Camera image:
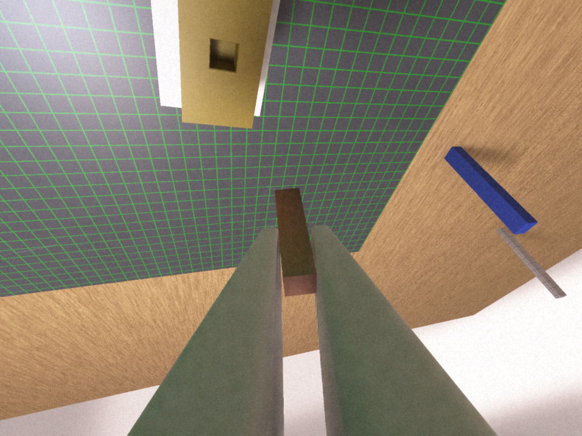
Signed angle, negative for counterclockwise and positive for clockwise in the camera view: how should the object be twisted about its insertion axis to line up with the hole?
16°
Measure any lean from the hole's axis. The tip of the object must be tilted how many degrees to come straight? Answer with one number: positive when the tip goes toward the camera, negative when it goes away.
+10°
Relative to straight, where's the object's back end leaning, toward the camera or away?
It's leaning toward the camera.
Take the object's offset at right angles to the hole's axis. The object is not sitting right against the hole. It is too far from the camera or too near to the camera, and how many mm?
Too far from the camera, by 32.0 mm.
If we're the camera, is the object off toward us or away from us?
away from us
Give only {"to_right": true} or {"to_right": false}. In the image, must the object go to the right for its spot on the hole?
{"to_right": false}
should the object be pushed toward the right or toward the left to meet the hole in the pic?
toward the left
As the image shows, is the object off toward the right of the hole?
Yes
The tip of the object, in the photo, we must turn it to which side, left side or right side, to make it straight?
left
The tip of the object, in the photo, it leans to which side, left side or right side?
right
